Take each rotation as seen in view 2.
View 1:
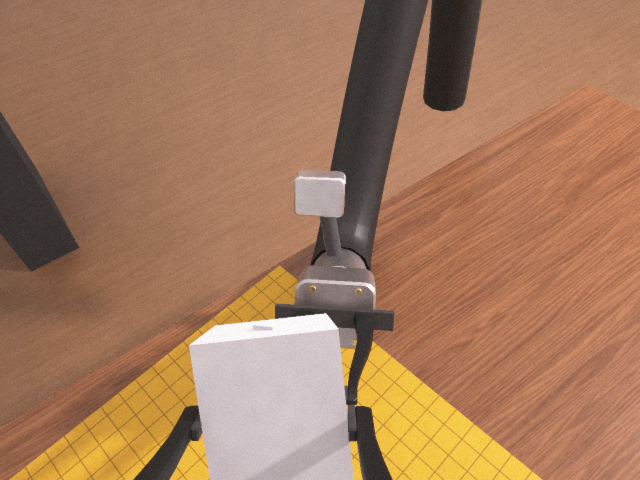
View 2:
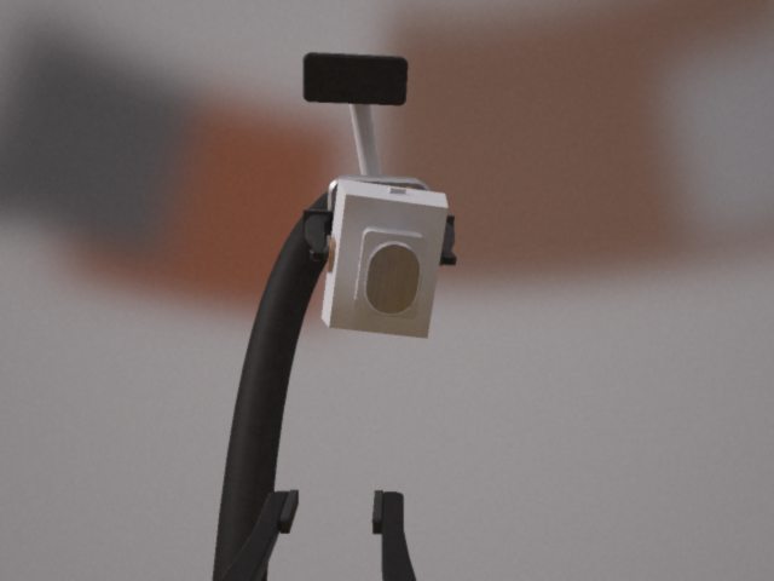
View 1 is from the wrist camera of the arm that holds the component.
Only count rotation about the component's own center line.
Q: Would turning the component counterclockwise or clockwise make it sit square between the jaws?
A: counterclockwise
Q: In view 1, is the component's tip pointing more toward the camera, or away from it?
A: away
